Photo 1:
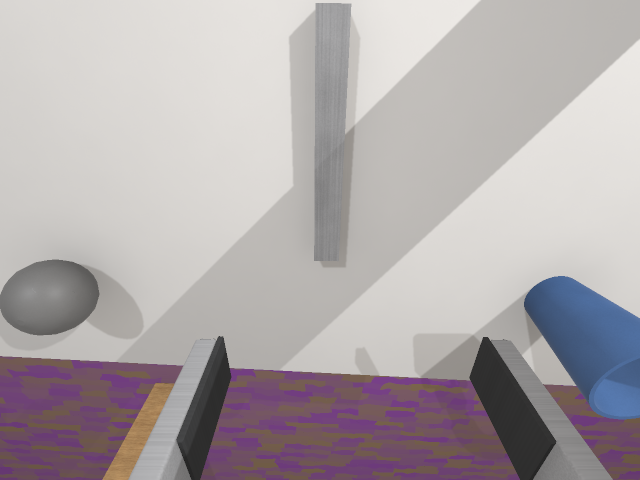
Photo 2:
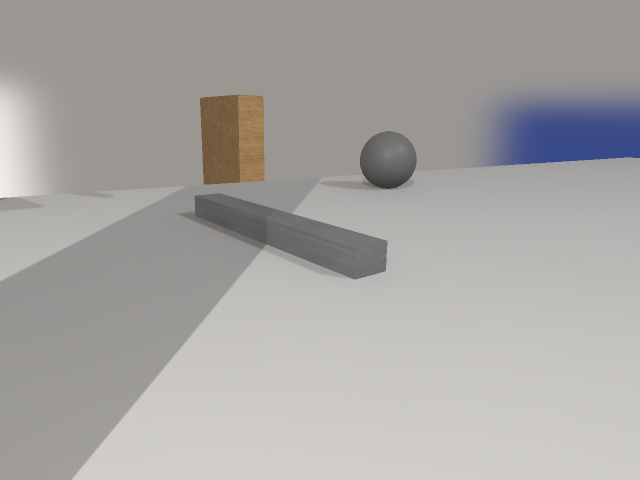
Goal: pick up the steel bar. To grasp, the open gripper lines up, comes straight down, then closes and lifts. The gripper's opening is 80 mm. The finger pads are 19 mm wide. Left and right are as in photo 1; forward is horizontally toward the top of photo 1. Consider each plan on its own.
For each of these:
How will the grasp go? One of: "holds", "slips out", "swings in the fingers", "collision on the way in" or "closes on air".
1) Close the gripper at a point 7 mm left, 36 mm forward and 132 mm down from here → holds
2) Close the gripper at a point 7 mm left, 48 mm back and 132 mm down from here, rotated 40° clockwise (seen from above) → slips out
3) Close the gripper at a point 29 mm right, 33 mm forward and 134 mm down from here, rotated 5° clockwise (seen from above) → collision on the way in
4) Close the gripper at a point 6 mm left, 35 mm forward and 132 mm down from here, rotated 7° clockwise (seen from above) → holds
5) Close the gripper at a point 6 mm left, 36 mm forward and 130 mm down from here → holds
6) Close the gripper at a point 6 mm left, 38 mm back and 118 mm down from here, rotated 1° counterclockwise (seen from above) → closes on air
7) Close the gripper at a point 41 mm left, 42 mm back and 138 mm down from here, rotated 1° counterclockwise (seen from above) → collision on the way in
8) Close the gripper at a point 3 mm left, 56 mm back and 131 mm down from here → closes on air
